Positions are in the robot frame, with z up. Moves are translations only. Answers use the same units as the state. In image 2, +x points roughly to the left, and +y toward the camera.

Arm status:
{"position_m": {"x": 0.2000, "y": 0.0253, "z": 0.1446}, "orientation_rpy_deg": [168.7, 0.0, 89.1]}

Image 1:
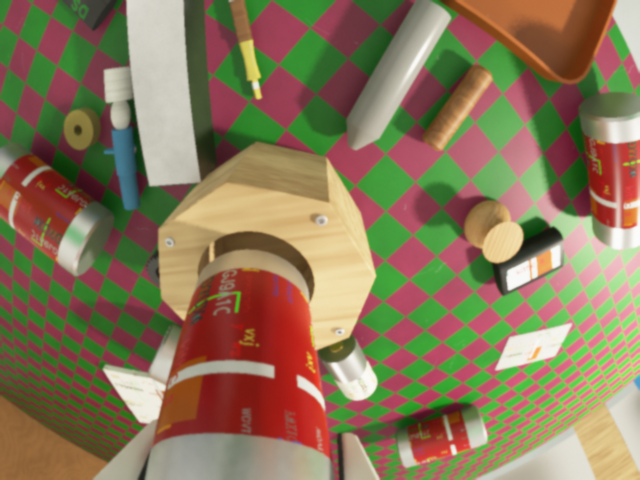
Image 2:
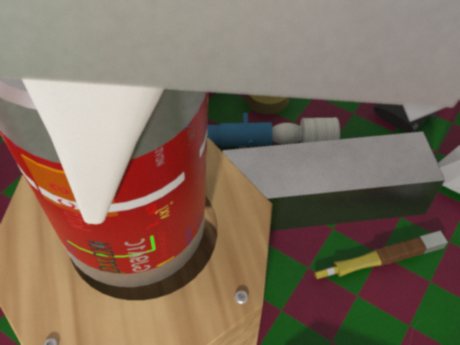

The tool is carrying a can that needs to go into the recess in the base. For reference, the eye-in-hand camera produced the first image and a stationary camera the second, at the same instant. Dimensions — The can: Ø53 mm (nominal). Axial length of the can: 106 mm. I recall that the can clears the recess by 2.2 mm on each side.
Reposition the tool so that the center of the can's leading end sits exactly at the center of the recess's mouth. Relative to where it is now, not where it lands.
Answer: {"x": -0.0025, "y": 0.0007, "z": -0.0065}

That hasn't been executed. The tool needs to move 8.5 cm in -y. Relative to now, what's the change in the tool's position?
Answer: {"x": 0.0000, "y": -0.0850, "z": 0.0000}
